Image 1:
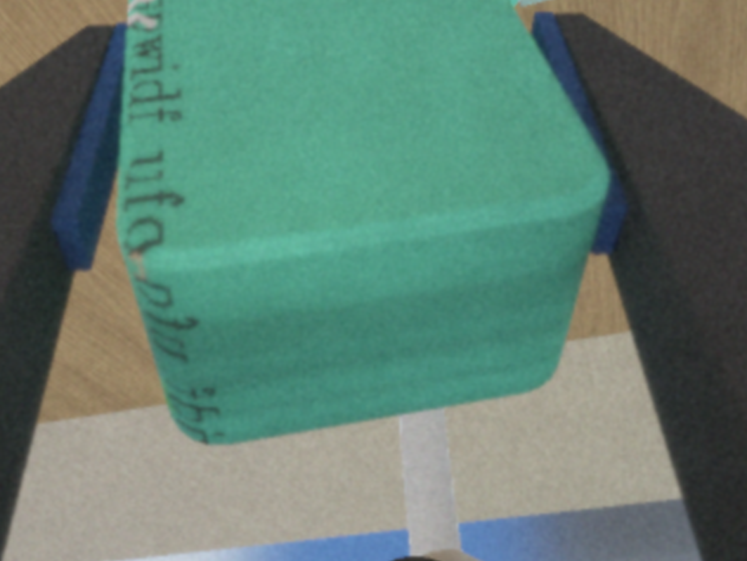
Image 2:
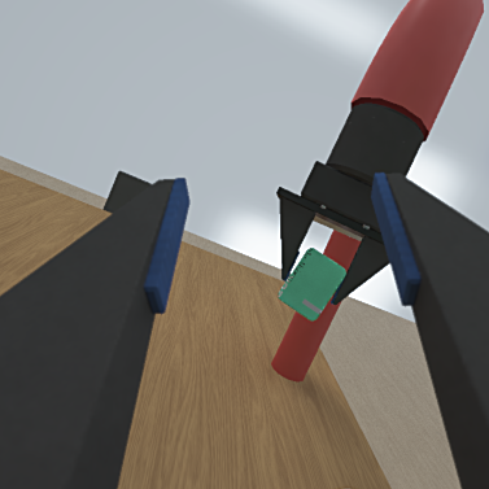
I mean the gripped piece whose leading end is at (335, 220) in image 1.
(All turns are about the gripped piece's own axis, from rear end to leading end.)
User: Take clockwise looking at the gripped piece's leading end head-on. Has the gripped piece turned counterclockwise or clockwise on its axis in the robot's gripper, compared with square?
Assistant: clockwise

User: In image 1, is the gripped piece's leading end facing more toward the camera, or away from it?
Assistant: away

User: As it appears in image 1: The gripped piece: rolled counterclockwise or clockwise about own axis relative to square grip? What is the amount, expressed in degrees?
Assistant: 8.3° counterclockwise
